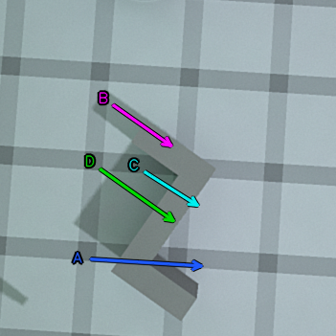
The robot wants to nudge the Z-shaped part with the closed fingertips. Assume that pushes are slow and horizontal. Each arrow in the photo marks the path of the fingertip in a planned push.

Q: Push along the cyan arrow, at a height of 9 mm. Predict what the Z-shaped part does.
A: It slides, and turns clockwise by about 30° (seen from above).
